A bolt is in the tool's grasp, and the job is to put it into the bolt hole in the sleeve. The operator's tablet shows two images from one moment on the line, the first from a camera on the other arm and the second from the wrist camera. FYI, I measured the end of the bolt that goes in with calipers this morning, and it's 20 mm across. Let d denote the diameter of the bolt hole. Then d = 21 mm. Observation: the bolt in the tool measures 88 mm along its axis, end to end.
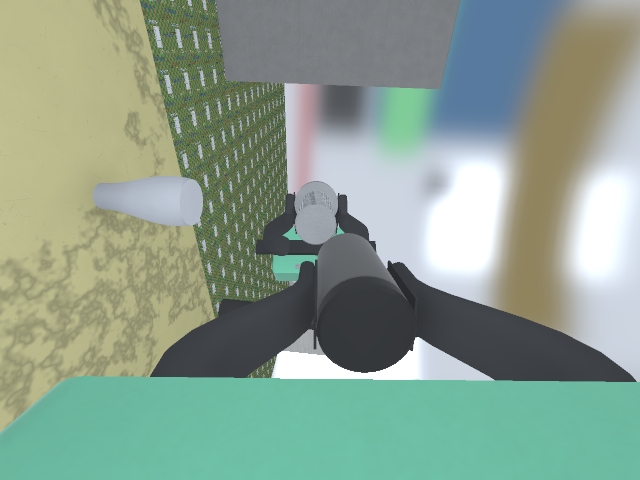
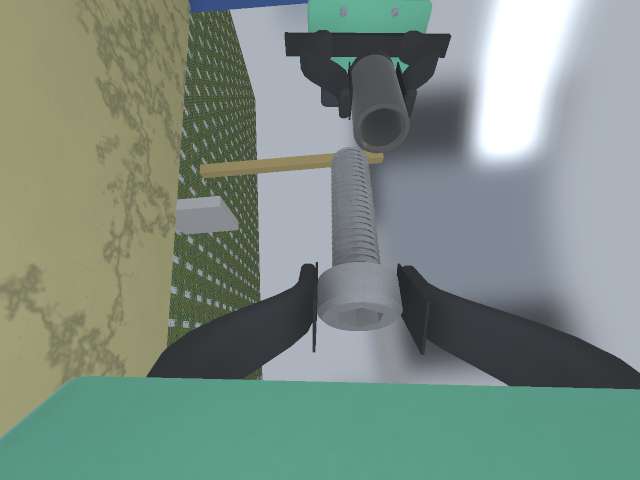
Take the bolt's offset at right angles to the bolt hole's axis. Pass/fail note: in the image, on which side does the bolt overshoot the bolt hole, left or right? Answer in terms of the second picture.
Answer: Left
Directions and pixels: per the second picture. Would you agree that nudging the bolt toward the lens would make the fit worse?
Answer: No
